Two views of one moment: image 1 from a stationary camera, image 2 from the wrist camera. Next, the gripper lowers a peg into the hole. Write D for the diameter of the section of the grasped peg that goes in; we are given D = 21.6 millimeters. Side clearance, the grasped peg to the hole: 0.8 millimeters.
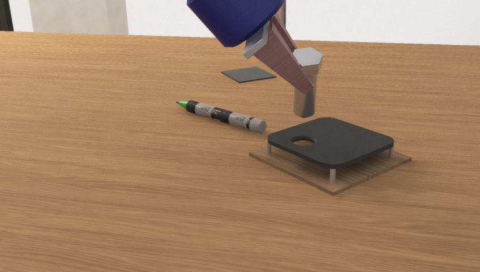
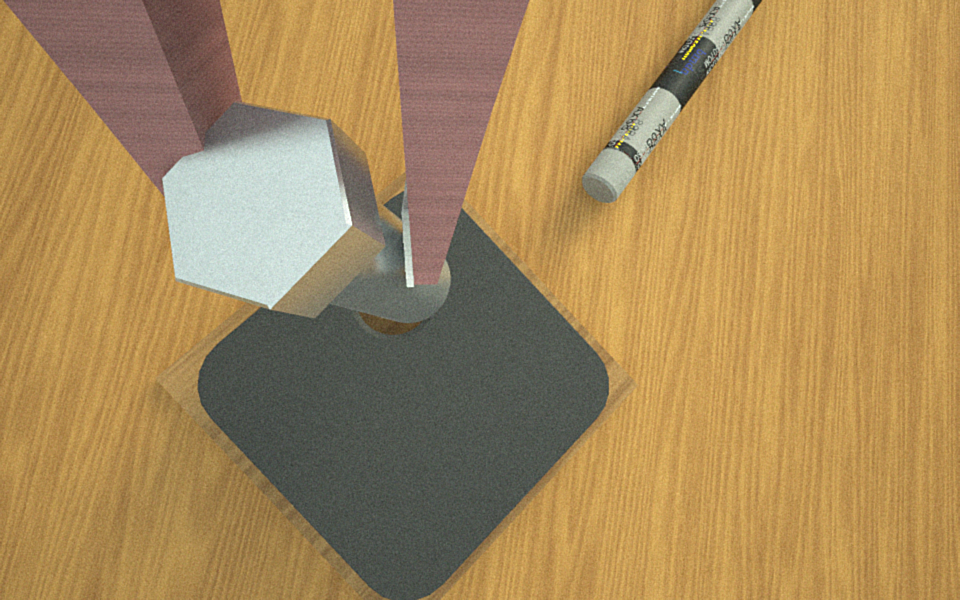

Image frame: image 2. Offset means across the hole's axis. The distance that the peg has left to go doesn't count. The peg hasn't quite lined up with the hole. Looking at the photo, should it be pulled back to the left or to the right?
It should be pulled back to the left.
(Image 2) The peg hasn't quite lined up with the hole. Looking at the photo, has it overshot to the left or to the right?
It has overshot to the right.
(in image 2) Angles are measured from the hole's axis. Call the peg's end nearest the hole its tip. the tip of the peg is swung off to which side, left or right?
right
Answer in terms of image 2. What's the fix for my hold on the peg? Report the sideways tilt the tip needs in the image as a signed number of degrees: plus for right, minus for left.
-21°
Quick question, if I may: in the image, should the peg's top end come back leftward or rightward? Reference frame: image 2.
It should come back 21° rightward.
